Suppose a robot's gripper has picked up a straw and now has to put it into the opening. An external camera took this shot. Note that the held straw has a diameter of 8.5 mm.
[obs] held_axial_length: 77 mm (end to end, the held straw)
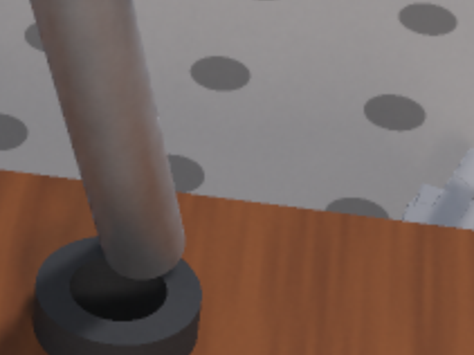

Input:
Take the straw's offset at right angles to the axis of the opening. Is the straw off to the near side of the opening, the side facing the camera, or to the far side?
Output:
far
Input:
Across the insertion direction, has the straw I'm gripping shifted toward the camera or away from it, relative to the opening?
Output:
It has shifted away from the camera.
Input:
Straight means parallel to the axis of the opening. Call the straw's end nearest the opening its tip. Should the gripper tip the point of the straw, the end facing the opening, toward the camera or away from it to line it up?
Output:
Toward the camera
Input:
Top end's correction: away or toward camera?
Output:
away
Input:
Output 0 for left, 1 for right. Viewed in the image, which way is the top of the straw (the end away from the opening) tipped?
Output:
0
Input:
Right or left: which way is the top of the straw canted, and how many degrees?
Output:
Left, 9 degrees
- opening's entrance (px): [118, 288]
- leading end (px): [143, 242]
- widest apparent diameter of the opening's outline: 98 px
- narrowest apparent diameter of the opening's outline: 63 px
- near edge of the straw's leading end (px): [143, 279]
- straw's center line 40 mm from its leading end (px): [89, 29]
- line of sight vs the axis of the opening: 49°
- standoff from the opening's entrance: 2.0 mm
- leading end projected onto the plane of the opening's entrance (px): [142, 257]
